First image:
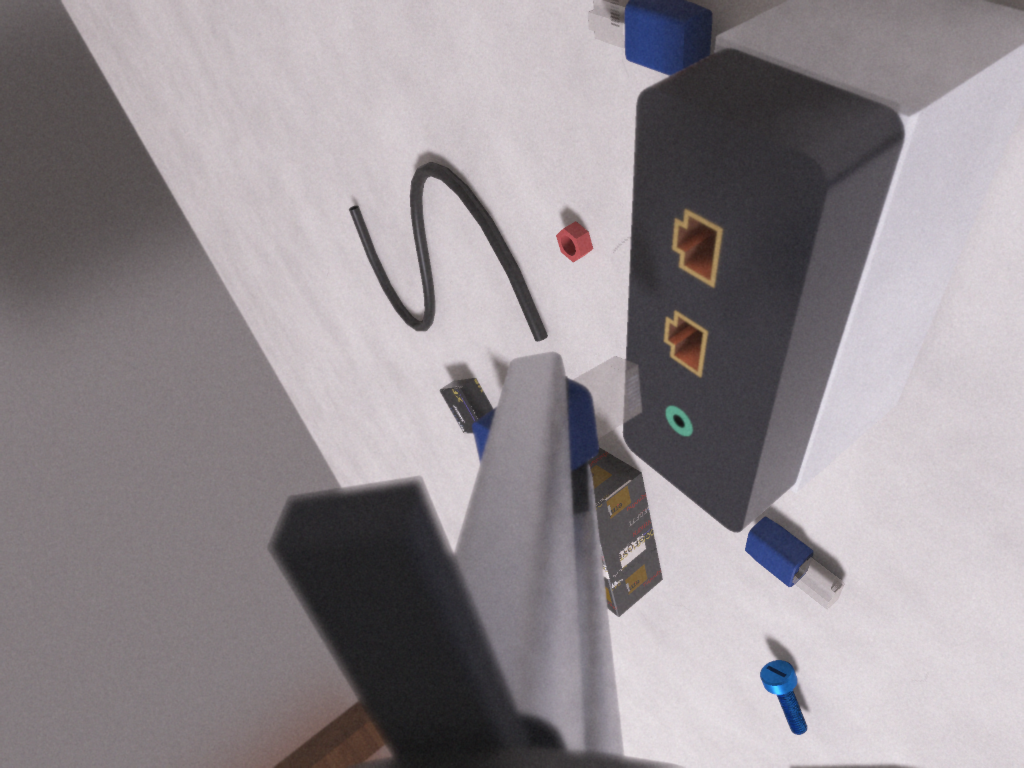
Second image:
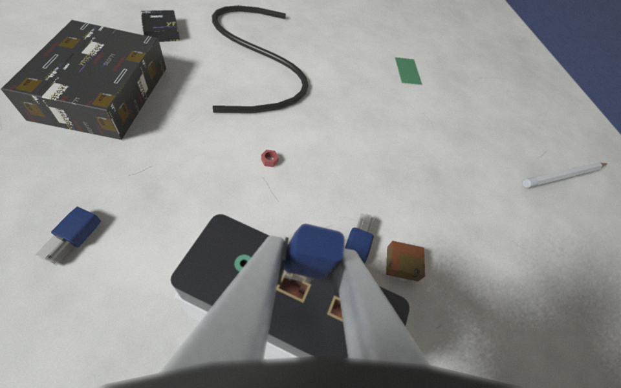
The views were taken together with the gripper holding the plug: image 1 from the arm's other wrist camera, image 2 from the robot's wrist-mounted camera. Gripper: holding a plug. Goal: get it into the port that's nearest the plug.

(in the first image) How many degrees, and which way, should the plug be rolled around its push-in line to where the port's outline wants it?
16° clockwise.
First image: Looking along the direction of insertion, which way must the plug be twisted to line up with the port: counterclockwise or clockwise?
clockwise
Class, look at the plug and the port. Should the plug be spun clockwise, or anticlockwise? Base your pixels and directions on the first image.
clockwise
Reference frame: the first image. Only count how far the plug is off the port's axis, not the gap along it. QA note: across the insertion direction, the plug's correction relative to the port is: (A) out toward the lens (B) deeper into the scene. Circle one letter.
A
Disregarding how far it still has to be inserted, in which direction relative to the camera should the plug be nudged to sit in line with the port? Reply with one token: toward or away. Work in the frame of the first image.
toward
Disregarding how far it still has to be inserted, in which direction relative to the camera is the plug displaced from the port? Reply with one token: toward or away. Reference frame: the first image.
away
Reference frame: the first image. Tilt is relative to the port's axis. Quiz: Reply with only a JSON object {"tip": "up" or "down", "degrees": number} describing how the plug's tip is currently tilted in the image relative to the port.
{"tip": "down", "degrees": 4}
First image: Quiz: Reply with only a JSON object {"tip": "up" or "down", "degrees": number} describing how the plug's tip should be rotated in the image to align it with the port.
{"tip": "up", "degrees": 4}
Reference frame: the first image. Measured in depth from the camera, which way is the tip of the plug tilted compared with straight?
Away from the camera
